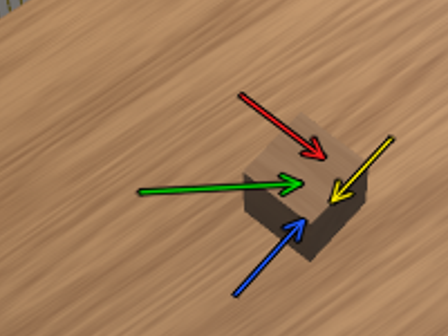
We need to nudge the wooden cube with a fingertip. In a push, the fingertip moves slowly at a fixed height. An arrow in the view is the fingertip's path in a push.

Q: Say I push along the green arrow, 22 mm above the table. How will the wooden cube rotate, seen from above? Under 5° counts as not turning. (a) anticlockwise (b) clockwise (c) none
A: c
